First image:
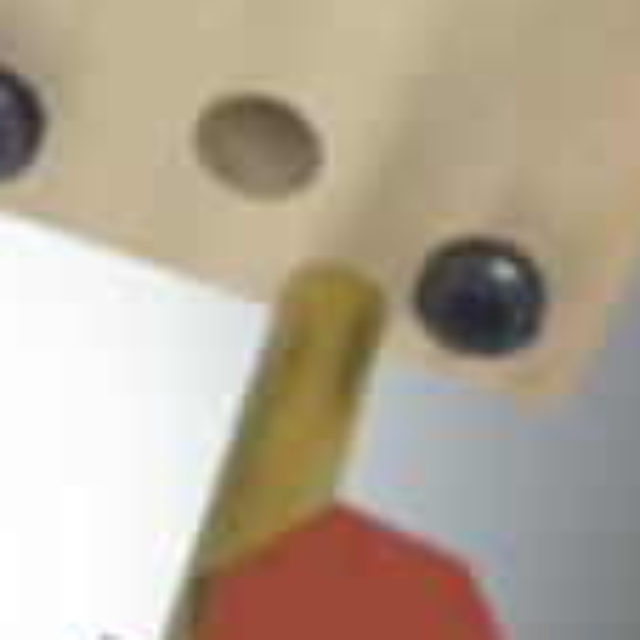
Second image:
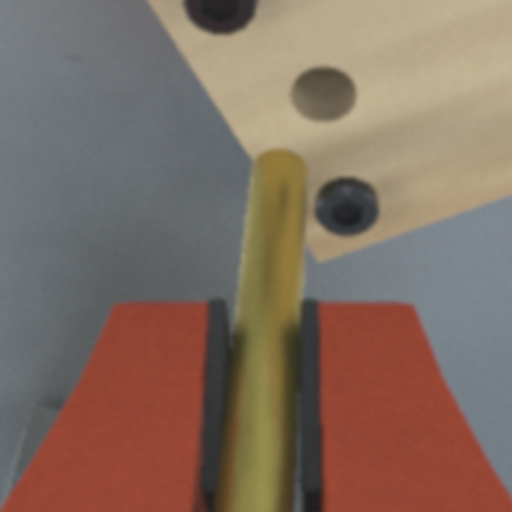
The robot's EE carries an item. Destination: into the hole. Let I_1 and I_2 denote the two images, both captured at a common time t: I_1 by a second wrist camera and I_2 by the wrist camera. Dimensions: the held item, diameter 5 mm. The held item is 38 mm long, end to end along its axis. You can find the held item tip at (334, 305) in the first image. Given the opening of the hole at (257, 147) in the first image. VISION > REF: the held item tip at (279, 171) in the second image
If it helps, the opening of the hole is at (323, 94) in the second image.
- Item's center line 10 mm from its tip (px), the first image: (283, 465)
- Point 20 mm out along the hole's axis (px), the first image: (123, 490)
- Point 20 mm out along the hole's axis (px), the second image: (320, 250)
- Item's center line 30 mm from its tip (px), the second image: (259, 441)
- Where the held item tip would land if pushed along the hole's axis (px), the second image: (279, 170)
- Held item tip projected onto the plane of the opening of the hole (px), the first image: (334, 303)
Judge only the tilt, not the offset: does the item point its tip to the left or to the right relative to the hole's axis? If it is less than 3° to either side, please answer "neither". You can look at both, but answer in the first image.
neither
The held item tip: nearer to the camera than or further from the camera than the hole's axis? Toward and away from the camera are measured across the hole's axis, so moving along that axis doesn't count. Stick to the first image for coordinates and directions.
Further
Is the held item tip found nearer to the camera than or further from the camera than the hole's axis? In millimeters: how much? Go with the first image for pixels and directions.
Further, 7 mm
